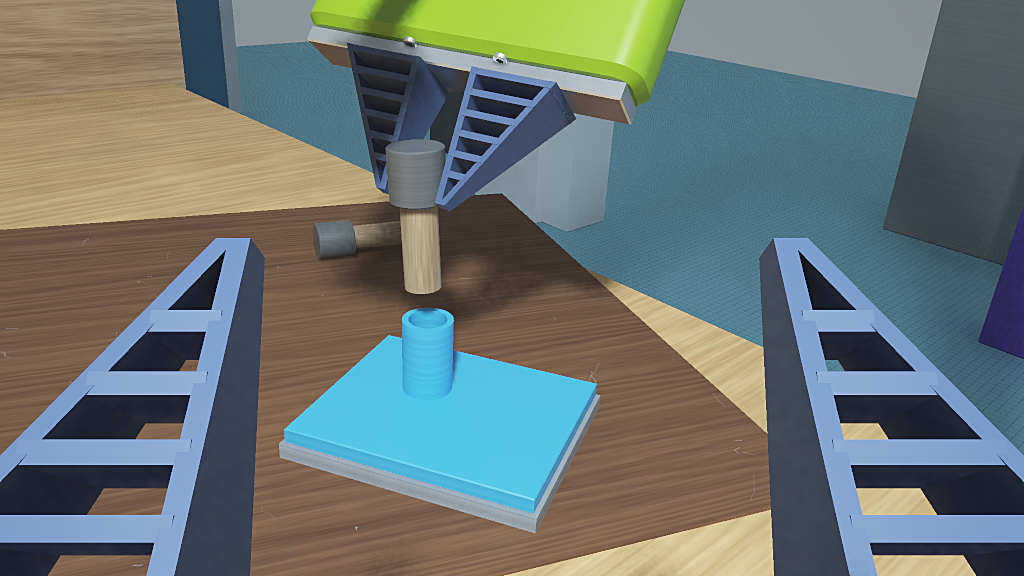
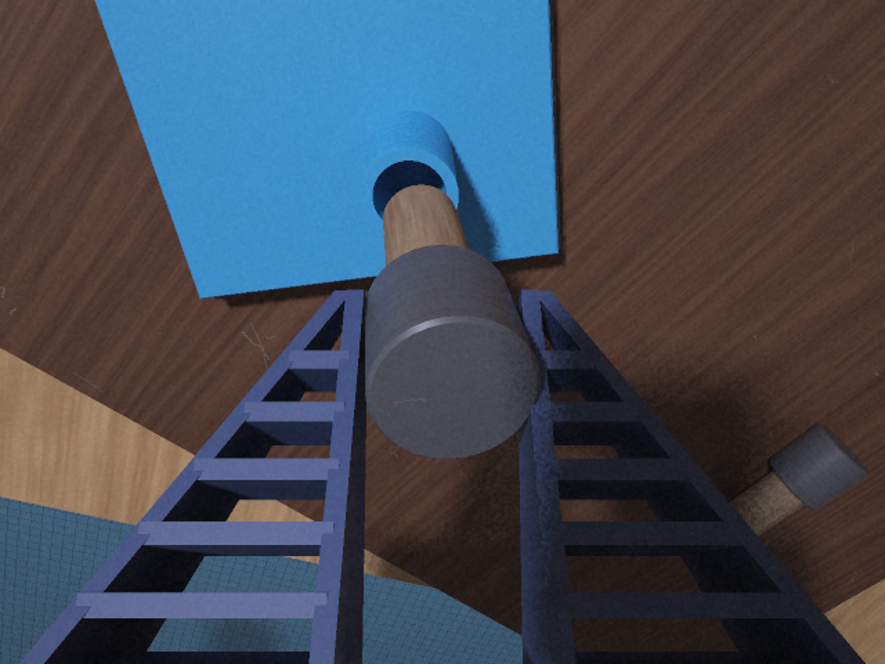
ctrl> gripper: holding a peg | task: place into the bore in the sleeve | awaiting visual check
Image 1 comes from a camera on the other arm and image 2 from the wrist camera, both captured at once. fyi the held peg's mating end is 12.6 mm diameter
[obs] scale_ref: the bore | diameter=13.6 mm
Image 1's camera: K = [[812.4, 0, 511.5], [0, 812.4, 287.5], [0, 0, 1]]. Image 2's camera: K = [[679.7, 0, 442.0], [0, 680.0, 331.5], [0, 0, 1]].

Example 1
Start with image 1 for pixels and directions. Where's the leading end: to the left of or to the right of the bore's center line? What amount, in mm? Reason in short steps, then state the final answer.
Leading end at (423, 286), bore at (427, 319)
Gap along the axis ≈ 12.1 mm
Pushed straight in, it lands at (423, 318)
Its miss has a component of 4.9 px to the left
Scale that way ≈ 2.89 px/mm
Offset = 4.9 / 2.89 = 1.7 mm
Final answer: 1.7 mm left
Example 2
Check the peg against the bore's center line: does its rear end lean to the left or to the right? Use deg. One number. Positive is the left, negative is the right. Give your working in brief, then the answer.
Leading end at (423, 286)
30 mm back along its center line: (418, 202)
If it were straight, that would be at (423, 203)
The difference has a component of 5.3 px to the left
At about 3.08 px/mm, that's 5.3 / 3.08 = 1.7 mm
Its rear end leans asin(1.7 / 30) = 3° that way, so its leading end points to the right
Final answer: 3
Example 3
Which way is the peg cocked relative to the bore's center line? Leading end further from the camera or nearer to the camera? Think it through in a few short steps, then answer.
If it were straight, the peg would be seen about 65° from end-on
It's seen about 67° from end-on
Its rear end leans 67 - 65 = 2° further from the camera, so its leading end points nearer to the camera
Final answer: Nearer
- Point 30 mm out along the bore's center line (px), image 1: (428, 238)
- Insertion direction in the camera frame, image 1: [-0.05, 0.90, 0.42]
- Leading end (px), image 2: (420, 221)
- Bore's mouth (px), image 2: (409, 197)
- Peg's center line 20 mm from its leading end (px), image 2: (430, 274)
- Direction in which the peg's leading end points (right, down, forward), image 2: [-0.10, -0.52, 0.85]
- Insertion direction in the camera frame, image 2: [-0.03, -0.52, 0.85]
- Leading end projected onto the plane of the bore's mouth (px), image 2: (419, 195)
